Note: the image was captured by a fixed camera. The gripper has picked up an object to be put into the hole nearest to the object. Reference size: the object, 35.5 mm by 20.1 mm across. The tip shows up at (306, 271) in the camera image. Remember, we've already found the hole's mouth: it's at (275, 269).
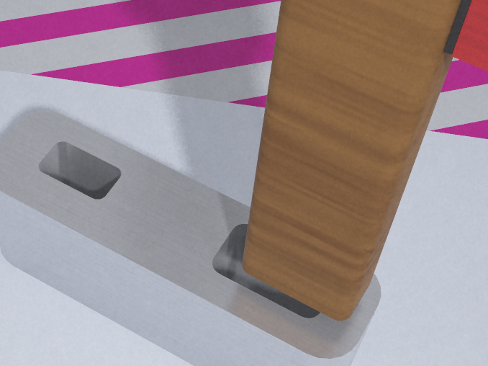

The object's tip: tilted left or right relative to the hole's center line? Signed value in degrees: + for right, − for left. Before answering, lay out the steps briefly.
Tip at (306, 271)
50 mm back along its center line: (333, 166)
If it were straight, that would be at (338, 168)
The difference has a component of 5.3 px left
At about 4.02 px/mm, that's 5.3 / 4.02 = 1.3 mm
Its rear end leans asin(1.3 / 50) = 1° that way, so its tip points right
So: 1
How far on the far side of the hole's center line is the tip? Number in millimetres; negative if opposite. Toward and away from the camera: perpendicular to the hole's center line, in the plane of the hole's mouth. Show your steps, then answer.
Tip at (306, 271), hole at (275, 269)
Gap along the axis ≈ 6.7 mm
Pushed straight in, it lands at (302, 283)
Its miss has a component of 5.9 px toward the camera
Scale that way ≈ 2.79 px/mm
Offset = 5.9 / 2.79 = 2.1 mm
So: -2.1
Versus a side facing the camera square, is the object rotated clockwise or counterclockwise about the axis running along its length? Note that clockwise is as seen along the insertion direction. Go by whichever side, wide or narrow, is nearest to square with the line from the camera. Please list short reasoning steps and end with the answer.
Across its tip, its midline runs from (253, 244) to (360, 299)
Square to the camera, that would run from (247, 257) to (365, 286)
So it's rolled about 16° clockwise
So: clockwise
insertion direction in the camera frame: [-0.03, 0.54, 0.84]
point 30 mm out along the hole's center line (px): (289, 213)
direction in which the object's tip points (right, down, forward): [0.00, 0.56, 0.83]
